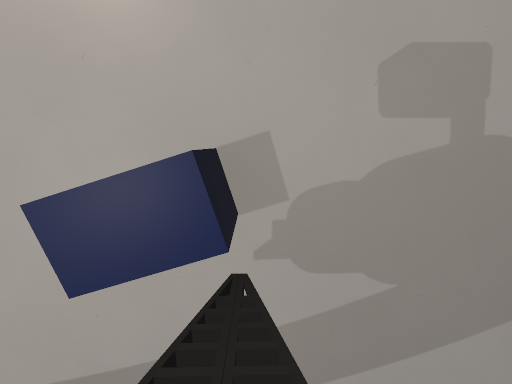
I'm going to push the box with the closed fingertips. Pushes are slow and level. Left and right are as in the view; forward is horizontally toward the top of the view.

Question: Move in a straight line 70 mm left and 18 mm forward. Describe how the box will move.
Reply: It slides, and turns clockwise by about 20° (seen from above).

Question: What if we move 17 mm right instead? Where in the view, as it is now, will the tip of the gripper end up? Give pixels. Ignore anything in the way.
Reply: (271, 278)

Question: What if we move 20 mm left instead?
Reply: (201, 278)

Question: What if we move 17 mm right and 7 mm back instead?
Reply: (270, 289)

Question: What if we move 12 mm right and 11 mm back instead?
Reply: (261, 297)

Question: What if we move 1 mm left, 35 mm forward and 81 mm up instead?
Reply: (196, 358)

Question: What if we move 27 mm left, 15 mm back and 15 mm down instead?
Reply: (196, 287)

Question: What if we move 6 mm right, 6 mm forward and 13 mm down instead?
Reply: (250, 256)
